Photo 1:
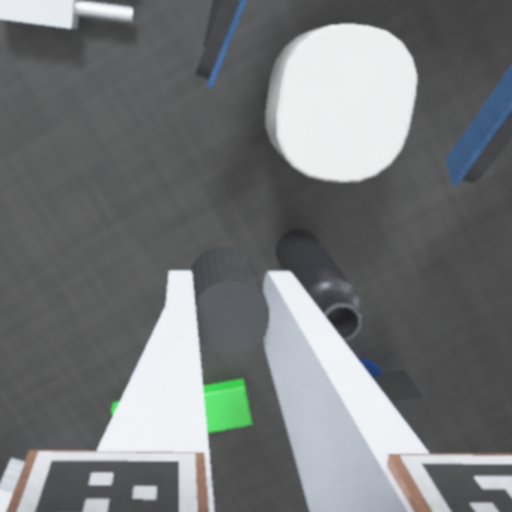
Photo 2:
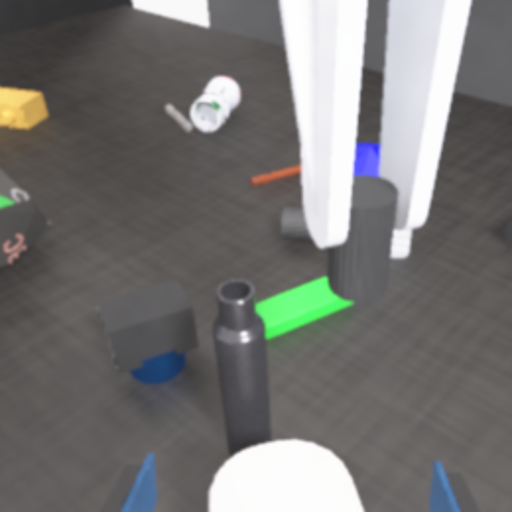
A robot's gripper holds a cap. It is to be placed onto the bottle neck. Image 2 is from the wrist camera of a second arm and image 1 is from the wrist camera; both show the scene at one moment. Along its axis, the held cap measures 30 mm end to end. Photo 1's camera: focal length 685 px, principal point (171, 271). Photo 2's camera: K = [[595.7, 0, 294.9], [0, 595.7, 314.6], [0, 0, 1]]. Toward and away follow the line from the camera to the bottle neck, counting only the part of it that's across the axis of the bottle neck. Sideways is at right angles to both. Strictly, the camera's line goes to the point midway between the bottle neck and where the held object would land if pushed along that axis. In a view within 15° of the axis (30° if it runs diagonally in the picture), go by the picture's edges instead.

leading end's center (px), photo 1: (221, 278)
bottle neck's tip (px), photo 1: (341, 323)
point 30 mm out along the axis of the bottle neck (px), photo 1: (370, 371)
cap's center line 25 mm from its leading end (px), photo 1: (228, 311)
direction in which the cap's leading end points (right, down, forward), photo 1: [0.01, -0.28, 0.96]
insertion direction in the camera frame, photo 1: [0.02, -0.29, 0.96]
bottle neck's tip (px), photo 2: (235, 290)
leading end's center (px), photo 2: (357, 283)
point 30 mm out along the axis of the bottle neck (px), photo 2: (227, 198)
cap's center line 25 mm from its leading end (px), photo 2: (362, 207)
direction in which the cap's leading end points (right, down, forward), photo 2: [0.01, 0.75, 0.66]
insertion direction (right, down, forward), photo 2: [0.01, 0.76, 0.65]
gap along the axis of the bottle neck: 3.5 mm
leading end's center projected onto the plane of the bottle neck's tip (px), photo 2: (356, 293)
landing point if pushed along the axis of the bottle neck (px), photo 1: (221, 274)
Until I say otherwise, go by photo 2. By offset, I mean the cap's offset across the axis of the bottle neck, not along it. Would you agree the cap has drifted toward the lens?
Yes
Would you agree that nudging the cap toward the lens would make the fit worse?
Yes
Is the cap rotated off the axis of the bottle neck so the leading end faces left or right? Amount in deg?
0°
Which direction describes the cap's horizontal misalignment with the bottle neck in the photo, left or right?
Right
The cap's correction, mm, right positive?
-34.8 mm
